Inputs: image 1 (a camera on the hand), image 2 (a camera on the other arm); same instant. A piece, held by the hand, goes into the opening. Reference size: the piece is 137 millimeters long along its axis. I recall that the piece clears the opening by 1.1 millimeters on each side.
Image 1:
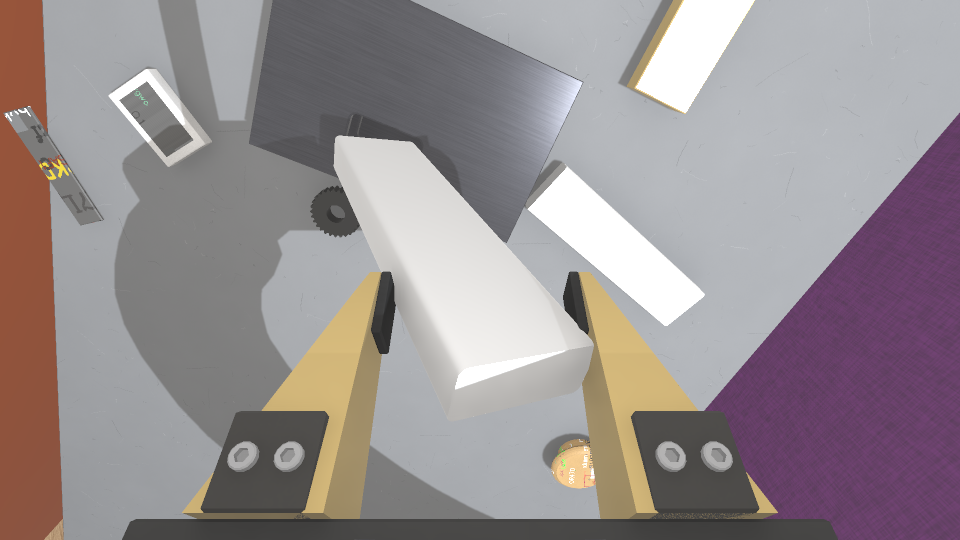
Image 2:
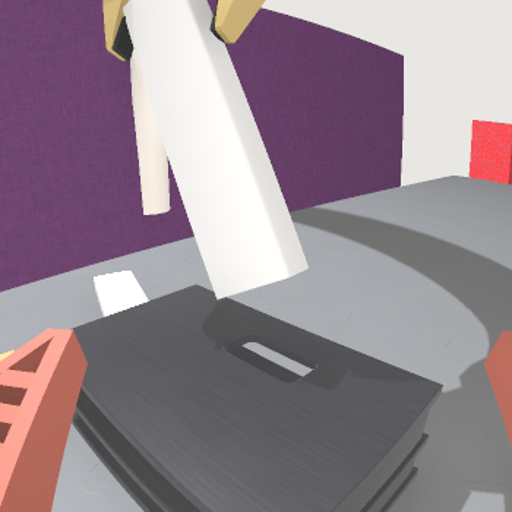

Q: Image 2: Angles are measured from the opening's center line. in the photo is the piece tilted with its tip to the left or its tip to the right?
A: right

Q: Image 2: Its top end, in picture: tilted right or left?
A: left

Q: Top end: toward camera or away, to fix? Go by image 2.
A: toward

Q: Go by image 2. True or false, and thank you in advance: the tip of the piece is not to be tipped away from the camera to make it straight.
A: False

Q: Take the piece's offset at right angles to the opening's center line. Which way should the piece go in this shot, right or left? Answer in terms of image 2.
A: It should go right.

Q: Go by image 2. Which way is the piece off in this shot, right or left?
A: It's off to the left.

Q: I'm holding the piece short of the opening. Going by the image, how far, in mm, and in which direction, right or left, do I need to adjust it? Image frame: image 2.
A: 2.6 mm, right

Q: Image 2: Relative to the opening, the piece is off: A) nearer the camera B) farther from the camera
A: B
